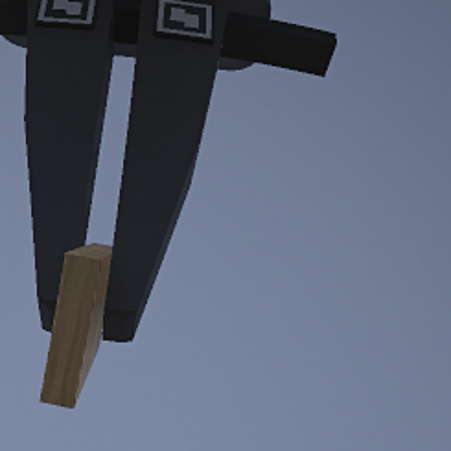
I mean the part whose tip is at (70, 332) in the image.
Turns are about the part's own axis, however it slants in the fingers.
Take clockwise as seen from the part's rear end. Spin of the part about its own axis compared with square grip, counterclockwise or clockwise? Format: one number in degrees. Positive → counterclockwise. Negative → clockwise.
4
